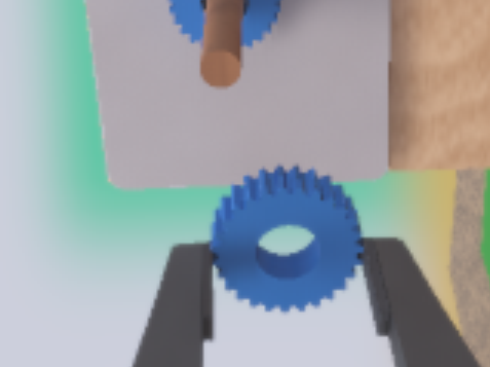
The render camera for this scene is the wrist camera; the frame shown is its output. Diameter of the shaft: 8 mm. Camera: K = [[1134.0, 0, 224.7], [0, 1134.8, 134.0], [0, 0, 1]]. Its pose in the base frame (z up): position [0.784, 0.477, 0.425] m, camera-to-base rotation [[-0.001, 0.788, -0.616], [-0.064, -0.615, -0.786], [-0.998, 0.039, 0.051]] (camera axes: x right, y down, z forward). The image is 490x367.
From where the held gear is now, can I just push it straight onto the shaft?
Not yet. Swing the held gear's tail end 3° to the left, pivoting on its leading end. Shift the held gear 11.9 mm to the left and 11.1 mm nearer to the camera. Then slide it straight on.
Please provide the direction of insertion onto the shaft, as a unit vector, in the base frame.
[-0.92, -0.39, 0.00]
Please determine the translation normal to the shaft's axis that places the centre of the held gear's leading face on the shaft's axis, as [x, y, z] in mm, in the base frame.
[-4.6, 10.8, 11.2]
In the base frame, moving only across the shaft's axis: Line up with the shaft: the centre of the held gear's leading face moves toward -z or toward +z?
+z
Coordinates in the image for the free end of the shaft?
(220, 69)
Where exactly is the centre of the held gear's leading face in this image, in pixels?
(284, 228)
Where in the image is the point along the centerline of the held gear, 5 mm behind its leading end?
(287, 245)
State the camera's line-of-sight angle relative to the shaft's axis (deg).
26°
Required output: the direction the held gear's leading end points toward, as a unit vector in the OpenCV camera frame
[-0.03, -0.49, 0.87]
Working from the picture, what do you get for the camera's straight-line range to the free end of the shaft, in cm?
21.8 cm
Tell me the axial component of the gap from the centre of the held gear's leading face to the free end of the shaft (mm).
37.8 mm
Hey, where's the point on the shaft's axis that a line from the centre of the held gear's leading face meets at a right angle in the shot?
(213, 170)
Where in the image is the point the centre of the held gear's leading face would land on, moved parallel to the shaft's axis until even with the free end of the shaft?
(280, 121)
